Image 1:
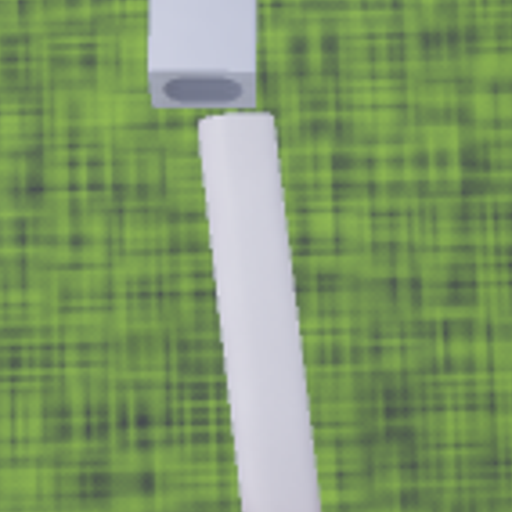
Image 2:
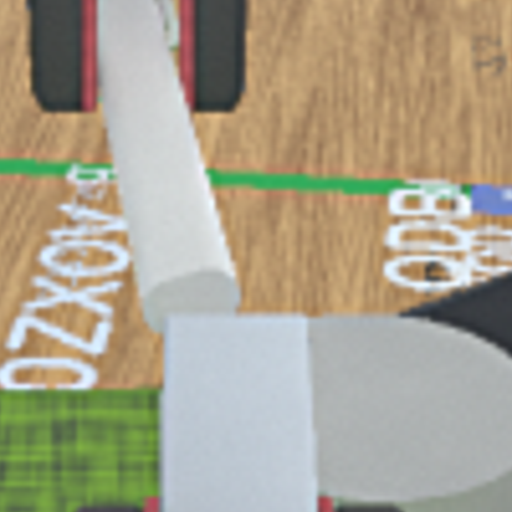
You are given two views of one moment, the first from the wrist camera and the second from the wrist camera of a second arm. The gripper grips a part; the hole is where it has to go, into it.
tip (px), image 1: (235, 120)
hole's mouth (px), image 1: (203, 90)
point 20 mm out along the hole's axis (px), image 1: (199, 285)
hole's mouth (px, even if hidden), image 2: (235, 355)
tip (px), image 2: (191, 303)
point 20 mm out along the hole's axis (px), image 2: (232, 186)
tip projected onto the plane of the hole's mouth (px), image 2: (191, 339)
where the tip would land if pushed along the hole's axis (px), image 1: (235, 83)

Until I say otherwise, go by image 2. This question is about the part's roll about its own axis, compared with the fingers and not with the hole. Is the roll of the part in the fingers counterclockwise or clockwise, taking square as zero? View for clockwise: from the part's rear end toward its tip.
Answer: clockwise

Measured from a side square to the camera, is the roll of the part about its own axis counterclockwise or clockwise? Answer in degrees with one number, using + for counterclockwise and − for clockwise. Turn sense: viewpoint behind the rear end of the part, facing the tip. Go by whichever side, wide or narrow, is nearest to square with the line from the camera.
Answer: -2.8

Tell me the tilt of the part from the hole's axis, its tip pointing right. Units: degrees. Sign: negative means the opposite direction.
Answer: +7.2

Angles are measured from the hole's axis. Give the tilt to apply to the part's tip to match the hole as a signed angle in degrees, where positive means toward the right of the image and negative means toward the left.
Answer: -7.2°

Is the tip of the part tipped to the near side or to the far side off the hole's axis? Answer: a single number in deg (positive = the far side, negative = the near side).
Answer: -11.9

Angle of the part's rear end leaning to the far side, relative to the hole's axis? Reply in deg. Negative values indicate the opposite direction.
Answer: +11.9

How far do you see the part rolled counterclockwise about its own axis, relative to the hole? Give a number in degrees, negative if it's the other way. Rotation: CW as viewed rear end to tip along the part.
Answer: -13.8

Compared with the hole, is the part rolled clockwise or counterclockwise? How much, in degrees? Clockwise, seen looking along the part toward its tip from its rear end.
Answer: 13.8° clockwise

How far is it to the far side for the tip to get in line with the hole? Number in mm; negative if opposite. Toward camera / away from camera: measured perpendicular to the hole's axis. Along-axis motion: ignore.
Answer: +1.6

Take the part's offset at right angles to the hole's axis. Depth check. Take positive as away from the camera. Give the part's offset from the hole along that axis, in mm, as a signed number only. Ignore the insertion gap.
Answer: -1.6

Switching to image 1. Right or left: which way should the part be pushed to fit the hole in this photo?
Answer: It should be pushed to the left.

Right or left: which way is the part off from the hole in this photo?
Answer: It's off to the right.
